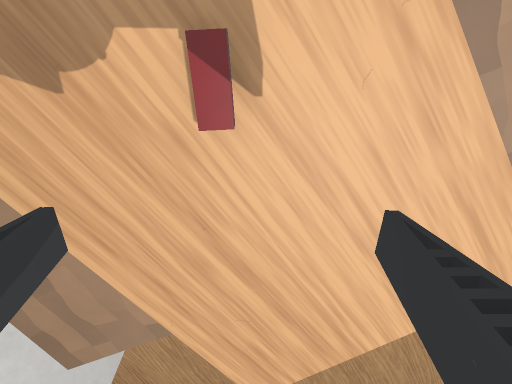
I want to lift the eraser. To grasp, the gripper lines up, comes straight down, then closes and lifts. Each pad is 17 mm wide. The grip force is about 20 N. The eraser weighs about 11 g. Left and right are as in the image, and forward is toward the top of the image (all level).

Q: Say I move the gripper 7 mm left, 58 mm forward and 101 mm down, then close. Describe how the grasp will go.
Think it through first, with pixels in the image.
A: Open fingertips: [122, 31] and [317, 34]
Their height above the table: 7 mm
Way in: clear.
The fingers overlap it by 4 mm from their tips.
Width at the pads: 21 mm
Once gripped, the pads press on it head-on.
Weight: about 11 g
Center of mass: [212, 82], 23 mm horizontally from the middle of where it's gripped
The pads can hold that.
Answer: It's held firmly, and lifts cleanly.

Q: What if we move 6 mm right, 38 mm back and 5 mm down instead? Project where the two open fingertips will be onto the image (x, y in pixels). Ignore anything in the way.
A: [112, 300] and [373, 302]

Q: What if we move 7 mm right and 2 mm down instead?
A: [86, 226] and [398, 228]

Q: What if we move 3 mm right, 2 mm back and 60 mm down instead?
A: [135, 165] and [341, 167]

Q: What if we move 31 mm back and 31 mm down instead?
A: [119, 247] and [342, 249]

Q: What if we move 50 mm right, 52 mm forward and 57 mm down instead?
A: [222, 47] and [470, 50]

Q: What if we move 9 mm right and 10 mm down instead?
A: [101, 213] and [393, 215]

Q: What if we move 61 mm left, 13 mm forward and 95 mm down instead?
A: [42, 118] and [221, 121]

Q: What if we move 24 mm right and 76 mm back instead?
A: [167, 372] and [402, 373]
